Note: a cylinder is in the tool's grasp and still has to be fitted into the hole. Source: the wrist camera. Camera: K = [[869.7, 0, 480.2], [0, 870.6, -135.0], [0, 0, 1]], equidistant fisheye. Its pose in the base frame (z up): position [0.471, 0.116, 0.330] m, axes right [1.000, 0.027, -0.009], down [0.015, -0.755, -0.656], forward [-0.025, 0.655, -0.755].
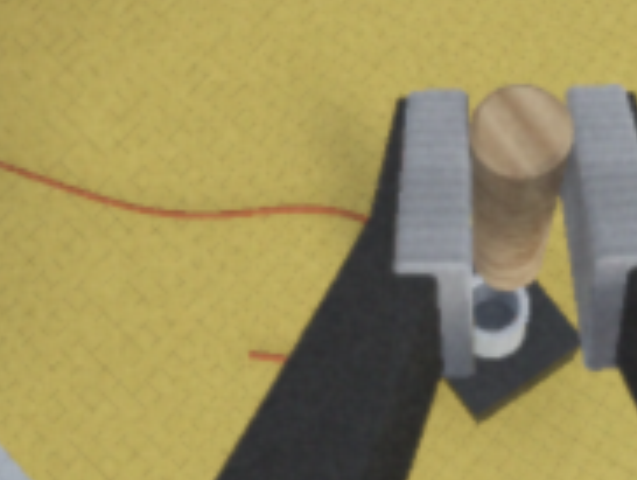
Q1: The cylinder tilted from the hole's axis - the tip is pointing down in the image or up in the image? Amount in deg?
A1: 0 degrees
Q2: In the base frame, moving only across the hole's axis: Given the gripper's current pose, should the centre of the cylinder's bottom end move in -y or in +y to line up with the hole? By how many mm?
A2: +y, 4.9 mm
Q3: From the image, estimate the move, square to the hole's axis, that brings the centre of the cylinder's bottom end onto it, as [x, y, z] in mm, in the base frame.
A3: [-3.1, 4.9, 0.0]
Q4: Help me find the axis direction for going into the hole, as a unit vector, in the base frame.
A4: [0.00, 0.00, -1.00]
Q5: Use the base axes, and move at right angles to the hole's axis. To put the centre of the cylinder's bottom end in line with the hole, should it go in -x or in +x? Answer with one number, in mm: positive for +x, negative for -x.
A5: -3.1
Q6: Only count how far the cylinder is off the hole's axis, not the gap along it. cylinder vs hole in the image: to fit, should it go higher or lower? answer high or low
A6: high
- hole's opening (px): (492, 305)
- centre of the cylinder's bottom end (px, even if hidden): (507, 258)
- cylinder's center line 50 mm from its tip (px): (516, 176)
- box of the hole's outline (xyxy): [465, 280, 519, 330]
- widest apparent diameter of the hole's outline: 54 px
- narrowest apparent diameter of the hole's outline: 50 px
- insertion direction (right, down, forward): [0.01, 0.66, 0.75]
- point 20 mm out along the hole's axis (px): (492, 290)
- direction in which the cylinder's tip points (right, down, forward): [0.00, 0.66, 0.75]
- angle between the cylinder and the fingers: 62 degrees
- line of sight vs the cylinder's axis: 15 degrees
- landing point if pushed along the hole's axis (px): (502, 321)
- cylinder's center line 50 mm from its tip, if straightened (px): (513, 176)
